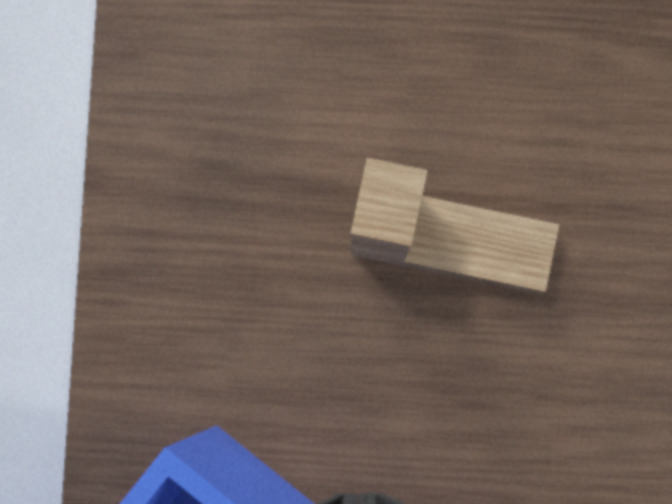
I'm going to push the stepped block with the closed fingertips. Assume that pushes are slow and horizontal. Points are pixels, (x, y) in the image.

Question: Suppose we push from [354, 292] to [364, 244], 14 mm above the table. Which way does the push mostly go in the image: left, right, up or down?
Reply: up

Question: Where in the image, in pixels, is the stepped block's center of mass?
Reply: [424, 228]

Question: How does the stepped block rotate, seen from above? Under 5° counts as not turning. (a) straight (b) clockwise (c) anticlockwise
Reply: b
